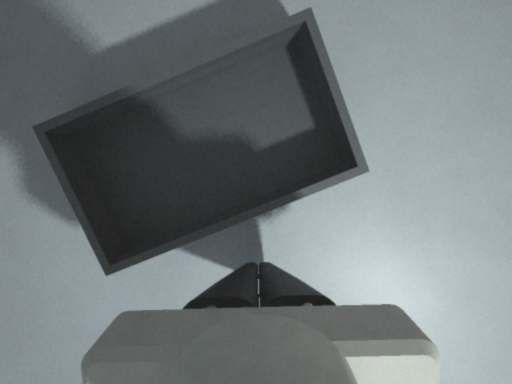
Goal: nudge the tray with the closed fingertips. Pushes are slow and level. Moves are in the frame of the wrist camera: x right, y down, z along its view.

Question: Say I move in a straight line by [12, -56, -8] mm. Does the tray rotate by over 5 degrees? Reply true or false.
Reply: true
